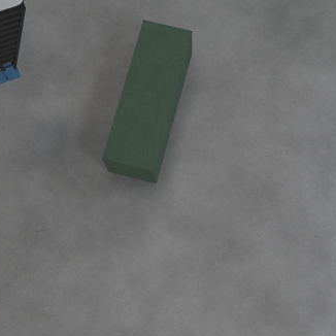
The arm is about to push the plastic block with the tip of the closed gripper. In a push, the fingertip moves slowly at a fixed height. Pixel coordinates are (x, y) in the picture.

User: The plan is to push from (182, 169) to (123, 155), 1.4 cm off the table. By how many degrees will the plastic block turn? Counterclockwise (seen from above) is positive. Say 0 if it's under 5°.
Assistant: -29

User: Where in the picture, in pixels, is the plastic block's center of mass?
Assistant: (150, 102)

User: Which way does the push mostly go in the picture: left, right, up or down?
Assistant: left
